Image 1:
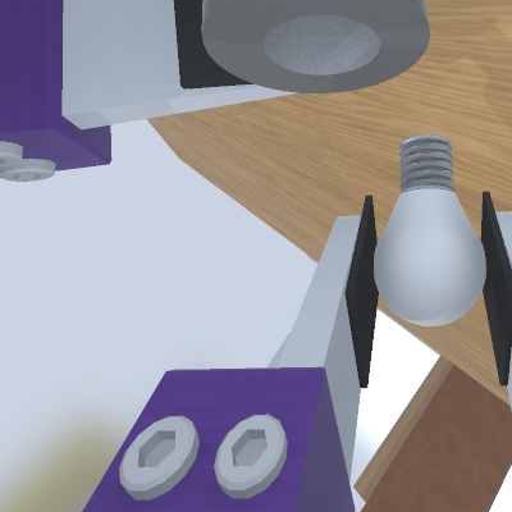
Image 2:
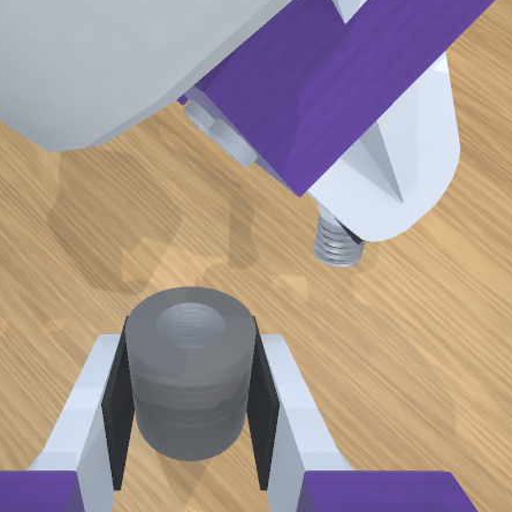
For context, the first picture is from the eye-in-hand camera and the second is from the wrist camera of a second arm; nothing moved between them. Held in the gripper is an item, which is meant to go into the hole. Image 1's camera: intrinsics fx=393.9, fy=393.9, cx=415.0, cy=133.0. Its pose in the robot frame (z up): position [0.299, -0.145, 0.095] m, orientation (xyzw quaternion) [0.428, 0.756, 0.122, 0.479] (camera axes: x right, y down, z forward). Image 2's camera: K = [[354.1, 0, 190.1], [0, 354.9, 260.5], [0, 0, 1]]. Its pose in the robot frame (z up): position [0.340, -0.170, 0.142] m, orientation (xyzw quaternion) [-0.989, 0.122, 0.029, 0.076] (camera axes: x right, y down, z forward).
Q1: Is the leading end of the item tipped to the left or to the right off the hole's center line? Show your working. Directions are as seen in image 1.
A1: Leading end at (425, 143)
30 mm back along its center line: (430, 286)
If it were straight, that would be at (446, 284)
The difference has a component of 17.4 px to the left
At about 5.01 px/mm, that's 17.4 / 5.01 = 3.5 mm
Its rear end leans asin(3.5 / 30) = 7° that way, so its leading end points to the right
=> Right

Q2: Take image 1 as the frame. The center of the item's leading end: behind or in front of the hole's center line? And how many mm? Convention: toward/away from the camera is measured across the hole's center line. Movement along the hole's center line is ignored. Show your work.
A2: Image 1: leading end at (425, 143), hole at (323, 48)
Image 2: leading end at (336, 254), hole at (190, 323)
Let g be the gap along the axis, d the offset away from image 1's camera, and s the offset to the right in image 1
s ≈ 13.9 mm
In image 1 it looks 21.4 mm out along the axis: 0.86 g + 0.5 d - 0.08 s = 21.4
In image 2 it looks 37.6 mm across the axis (right is positive): 0.96 d - 0.29 s = 37.6
Solving: g = 1.0 mm, d = 43.4 mm
=> 43.4 mm behind

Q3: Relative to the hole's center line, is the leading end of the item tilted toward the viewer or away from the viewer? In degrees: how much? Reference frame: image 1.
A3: 5° away

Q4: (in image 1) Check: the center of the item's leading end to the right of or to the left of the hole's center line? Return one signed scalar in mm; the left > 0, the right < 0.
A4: -13.9
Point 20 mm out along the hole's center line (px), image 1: (336, 218)
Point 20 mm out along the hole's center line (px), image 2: (190, 232)
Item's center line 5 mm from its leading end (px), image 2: (340, 238)
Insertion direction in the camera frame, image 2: [0.00, 0.86, 0.51]
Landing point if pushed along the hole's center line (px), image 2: (335, 257)
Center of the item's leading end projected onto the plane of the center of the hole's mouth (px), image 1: (425, 139)

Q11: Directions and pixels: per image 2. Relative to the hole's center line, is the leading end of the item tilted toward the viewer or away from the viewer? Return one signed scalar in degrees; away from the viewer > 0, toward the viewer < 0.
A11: 9
